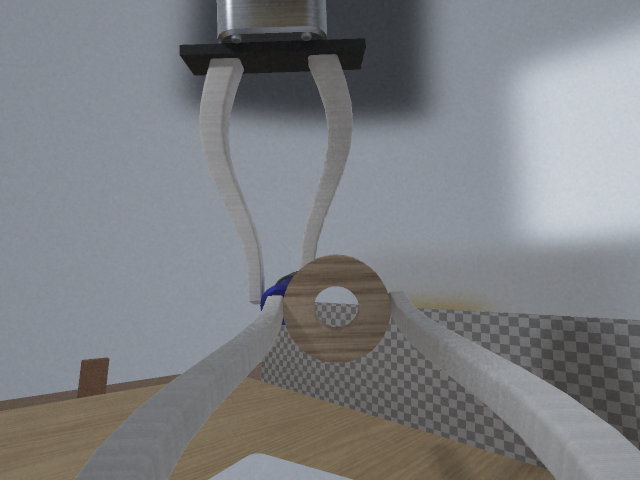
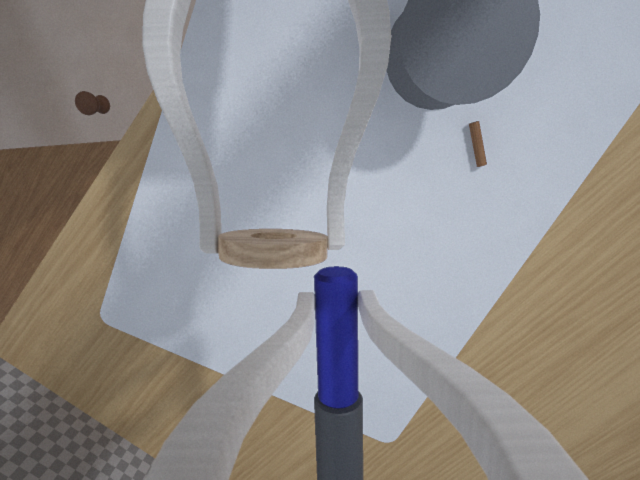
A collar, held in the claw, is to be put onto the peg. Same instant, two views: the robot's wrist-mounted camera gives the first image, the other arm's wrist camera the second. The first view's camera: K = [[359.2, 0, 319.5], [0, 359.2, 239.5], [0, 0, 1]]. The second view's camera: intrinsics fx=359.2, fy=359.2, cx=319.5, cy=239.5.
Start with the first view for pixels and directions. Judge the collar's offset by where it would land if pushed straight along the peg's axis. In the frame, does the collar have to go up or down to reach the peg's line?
It has to go down in the frame.
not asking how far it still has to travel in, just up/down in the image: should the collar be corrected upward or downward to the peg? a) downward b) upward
a
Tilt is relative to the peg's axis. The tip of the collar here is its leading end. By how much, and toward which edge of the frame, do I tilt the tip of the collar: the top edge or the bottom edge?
3.8° toward the bottom edge
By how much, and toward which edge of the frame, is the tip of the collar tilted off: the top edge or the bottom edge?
3.8° toward the top edge
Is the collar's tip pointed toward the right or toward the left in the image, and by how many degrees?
Toward the right, 3.1°
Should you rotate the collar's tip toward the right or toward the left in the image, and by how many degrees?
Toward the left, 3.1°
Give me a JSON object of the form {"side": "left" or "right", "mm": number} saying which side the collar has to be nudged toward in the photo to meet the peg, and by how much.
{"side": "left", "mm": 26.5}
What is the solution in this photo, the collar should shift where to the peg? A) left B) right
A
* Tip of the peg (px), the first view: x=279, y=305
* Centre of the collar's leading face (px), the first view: x=336, y=305
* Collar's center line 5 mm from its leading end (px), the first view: x=336, y=307
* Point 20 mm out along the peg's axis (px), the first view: x=274, y=311
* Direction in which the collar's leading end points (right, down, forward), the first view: [0.06, -0.01, 1.00]
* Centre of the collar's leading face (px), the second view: x=273, y=256
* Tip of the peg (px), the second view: x=335, y=271
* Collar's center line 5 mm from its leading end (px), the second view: x=274, y=245
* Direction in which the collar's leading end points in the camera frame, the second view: [-0.03, 0.99, 0.16]
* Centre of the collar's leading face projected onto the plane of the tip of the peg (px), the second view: x=275, y=273
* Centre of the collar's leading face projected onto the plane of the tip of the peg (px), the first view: x=335, y=303
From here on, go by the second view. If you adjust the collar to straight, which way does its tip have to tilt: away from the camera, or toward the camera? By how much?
Away from the camera, 3.5 degrees
